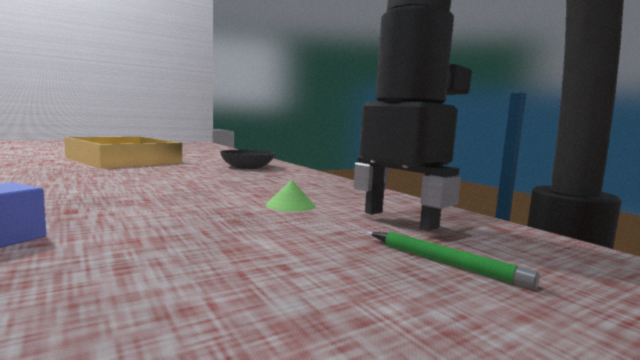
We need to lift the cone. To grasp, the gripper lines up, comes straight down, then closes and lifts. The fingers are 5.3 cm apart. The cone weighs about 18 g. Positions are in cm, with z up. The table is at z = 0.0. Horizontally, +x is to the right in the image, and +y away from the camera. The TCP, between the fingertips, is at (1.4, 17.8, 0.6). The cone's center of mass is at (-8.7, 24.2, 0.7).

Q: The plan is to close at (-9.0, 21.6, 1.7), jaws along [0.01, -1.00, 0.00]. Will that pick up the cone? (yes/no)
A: no
